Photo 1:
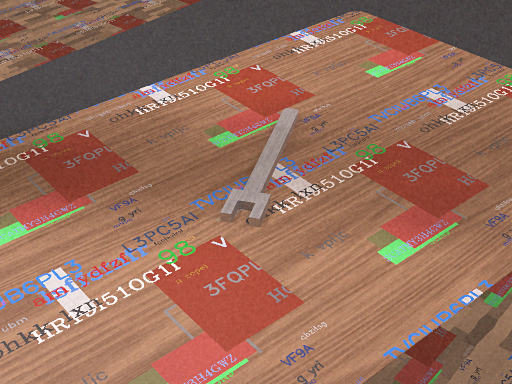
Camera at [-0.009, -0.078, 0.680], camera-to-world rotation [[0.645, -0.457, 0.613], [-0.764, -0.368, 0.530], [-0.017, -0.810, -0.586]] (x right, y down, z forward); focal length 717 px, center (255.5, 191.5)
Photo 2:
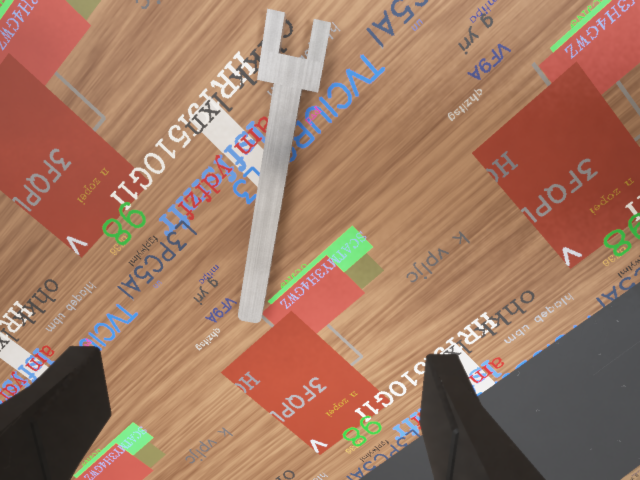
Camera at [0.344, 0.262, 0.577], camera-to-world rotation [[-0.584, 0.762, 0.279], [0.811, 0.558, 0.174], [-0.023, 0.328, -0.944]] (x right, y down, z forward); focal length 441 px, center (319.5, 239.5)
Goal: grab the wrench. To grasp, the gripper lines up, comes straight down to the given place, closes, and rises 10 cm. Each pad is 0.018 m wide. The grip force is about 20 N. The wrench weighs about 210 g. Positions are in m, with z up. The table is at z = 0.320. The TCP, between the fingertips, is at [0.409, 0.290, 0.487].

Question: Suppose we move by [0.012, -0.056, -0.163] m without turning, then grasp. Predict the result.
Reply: A finger hits the wrench on the way in.

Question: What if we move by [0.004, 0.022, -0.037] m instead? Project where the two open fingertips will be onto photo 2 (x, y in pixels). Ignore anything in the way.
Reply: [212, 352] and [443, 357]
